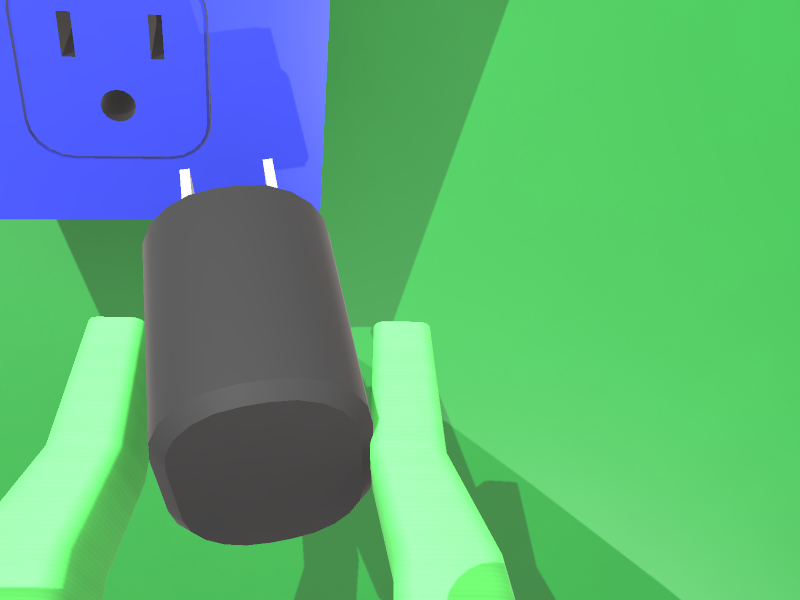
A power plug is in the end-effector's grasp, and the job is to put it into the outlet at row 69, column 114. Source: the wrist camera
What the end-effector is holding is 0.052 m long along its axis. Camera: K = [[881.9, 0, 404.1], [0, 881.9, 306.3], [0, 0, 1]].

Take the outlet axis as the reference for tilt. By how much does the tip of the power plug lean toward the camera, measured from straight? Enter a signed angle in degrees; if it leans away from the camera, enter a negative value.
9°

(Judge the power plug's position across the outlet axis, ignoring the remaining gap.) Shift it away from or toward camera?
Toward

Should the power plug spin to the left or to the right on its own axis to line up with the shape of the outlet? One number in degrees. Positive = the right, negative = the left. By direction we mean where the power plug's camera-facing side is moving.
7

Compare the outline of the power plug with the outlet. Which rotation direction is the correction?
Clockwise

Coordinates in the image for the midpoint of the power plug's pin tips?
(232, 202)

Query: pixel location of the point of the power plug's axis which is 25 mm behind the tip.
(248, 316)

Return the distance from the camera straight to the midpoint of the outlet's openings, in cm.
14.4 cm

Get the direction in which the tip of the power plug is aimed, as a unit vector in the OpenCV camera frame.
[-0.21, -0.73, 0.65]

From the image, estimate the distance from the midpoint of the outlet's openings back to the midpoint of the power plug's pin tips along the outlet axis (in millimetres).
6.0

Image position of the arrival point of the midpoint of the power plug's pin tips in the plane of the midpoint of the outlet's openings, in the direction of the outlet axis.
(232, 184)

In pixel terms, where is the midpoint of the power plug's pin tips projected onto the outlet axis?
(110, 85)
